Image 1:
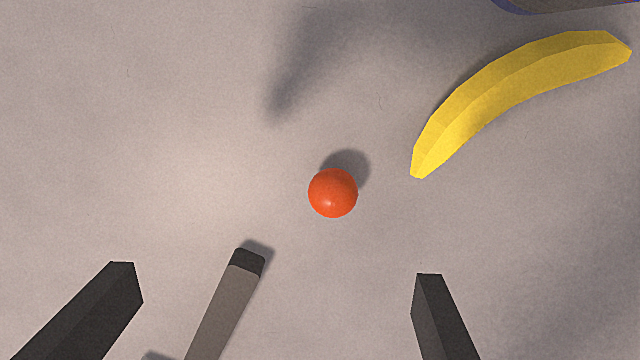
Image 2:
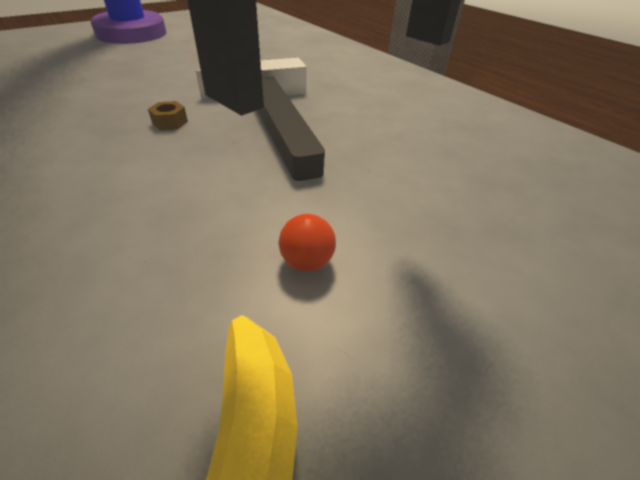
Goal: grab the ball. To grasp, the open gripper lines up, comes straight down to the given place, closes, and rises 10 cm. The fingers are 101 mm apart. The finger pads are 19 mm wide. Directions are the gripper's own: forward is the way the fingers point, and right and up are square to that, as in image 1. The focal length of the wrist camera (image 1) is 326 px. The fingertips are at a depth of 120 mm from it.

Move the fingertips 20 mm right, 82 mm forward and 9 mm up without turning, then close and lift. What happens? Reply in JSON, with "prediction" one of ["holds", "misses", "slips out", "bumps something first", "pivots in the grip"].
{"prediction": "holds"}

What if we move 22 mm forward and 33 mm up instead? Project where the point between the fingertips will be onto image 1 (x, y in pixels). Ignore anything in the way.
(280, 181)

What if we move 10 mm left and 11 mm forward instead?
(252, 268)

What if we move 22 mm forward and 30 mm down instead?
(285, 305)

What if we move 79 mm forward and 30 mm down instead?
(297, 237)
